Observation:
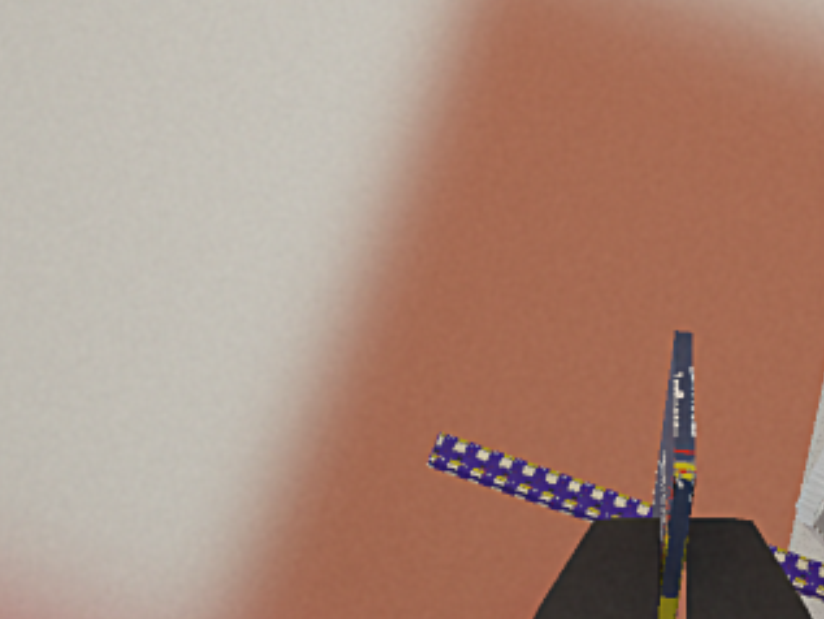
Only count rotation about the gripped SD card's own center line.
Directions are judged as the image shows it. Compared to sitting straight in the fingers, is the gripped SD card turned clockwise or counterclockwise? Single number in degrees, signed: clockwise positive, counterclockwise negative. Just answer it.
7
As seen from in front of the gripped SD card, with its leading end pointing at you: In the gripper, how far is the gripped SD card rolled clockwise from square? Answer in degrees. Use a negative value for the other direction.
-7
